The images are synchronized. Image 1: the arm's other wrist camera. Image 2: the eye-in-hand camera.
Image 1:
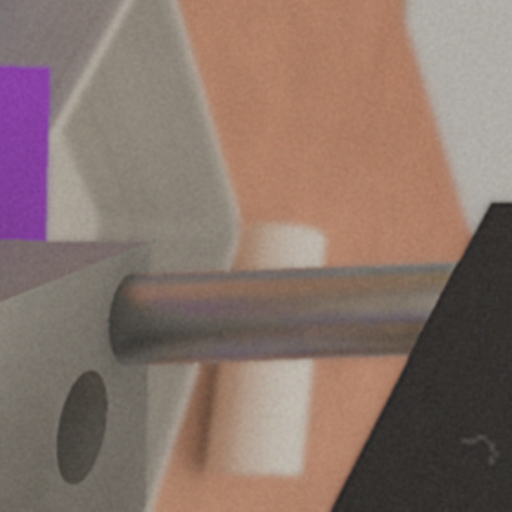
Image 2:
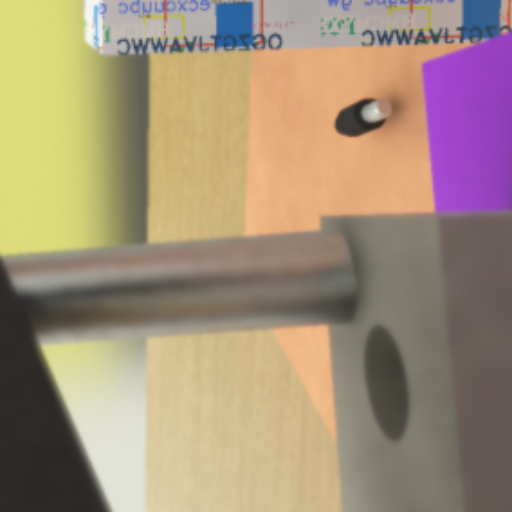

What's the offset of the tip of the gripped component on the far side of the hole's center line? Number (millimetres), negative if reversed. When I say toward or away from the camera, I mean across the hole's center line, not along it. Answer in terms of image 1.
6
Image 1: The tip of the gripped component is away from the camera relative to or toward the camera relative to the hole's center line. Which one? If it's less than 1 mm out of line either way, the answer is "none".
away
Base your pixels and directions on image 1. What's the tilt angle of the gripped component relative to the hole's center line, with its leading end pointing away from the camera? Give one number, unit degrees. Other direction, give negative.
4
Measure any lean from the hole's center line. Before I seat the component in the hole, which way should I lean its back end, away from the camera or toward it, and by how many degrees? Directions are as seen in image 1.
Away from the camera, by 4 degrees.
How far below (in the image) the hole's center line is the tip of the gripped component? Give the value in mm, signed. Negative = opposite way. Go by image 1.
-10
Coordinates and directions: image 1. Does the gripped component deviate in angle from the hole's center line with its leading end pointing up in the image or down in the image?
down
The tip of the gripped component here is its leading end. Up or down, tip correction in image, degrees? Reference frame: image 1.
Up 2°
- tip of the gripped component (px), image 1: [131, 319]
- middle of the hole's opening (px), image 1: [83, 426]
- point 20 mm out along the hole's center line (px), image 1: [309, 428]
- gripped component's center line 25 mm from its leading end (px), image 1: [385, 310]
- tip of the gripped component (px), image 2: [341, 275]
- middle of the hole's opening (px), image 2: [385, 382]
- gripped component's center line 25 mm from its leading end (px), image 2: [77, 295]
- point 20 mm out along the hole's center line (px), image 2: [152, 387]
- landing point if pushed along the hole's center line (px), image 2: [346, 275]
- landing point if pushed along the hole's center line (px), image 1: [126, 319]
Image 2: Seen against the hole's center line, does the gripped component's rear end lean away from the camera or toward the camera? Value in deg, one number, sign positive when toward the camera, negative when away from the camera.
-4
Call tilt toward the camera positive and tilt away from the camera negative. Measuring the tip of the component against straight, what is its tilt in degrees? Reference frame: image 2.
+4°
